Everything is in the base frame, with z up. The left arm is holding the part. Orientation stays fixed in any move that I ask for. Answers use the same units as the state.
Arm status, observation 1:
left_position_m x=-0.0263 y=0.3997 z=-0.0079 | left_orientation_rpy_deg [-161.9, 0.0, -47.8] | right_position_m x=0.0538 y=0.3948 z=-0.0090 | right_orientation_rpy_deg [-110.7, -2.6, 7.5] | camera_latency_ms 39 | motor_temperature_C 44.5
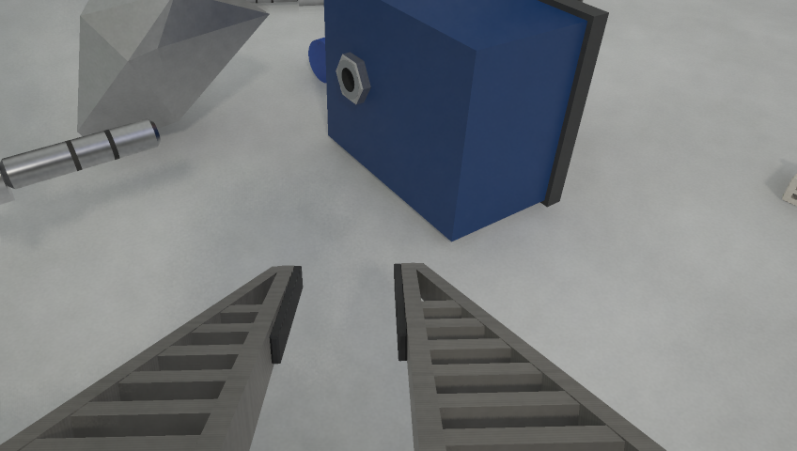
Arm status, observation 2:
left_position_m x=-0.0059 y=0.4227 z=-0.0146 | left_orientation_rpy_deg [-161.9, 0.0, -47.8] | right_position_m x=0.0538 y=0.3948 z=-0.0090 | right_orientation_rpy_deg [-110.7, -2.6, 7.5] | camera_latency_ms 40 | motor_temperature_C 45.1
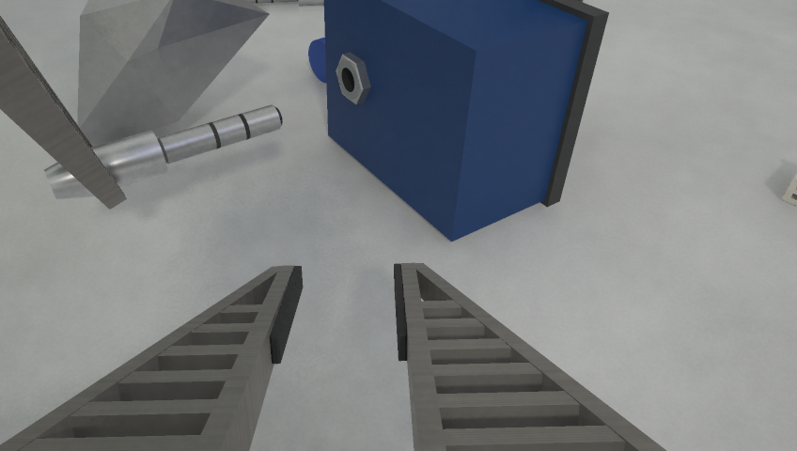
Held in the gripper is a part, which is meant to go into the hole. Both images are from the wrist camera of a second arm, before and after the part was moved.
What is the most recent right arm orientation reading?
[-110.7, -2.6, 7.5]
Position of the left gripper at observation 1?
x=-0.0263 y=0.3997 z=-0.0079
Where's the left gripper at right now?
x=-0.0059 y=0.4227 z=-0.0146
